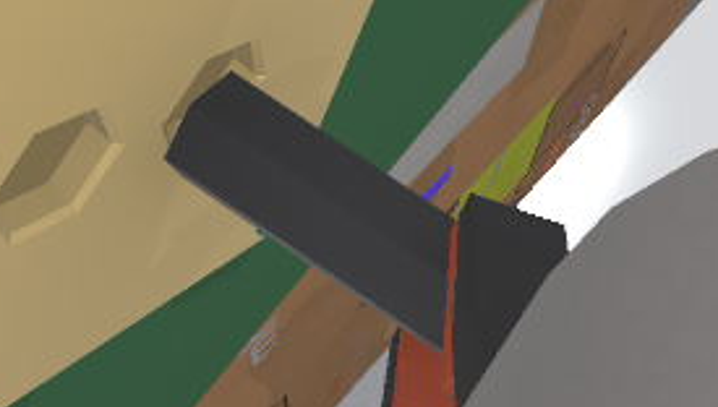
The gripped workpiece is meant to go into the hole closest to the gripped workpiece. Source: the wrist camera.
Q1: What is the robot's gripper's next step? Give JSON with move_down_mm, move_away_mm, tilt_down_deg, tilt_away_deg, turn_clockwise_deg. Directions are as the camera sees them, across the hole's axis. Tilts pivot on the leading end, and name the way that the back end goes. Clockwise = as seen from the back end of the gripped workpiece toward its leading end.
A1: {"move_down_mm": -3.4, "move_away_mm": 0.3, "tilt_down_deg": 5, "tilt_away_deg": -4, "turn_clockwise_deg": 11}
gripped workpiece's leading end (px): (204, 123)
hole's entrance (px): (216, 100)
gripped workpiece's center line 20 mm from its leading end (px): (326, 206)
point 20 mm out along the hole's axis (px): (328, 190)
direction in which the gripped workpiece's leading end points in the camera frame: [-0.82, -0.55, 0.14]
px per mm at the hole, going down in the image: 7.5
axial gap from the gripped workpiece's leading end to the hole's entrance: 1.0 mm
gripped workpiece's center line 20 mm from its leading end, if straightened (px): (317, 215)
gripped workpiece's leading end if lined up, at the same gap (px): (222, 104)
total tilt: 6°
